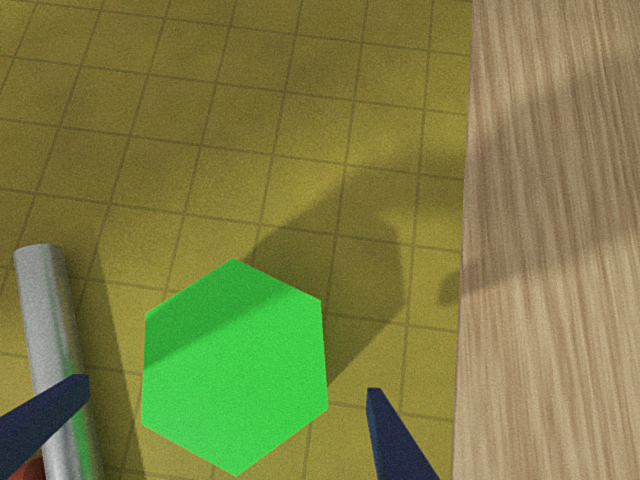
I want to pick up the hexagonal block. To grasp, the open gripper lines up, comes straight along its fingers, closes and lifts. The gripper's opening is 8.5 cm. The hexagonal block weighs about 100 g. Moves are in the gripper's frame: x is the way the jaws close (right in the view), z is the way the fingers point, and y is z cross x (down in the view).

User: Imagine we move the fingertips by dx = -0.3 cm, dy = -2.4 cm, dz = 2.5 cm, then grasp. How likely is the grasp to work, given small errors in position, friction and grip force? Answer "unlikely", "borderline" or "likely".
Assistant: borderline
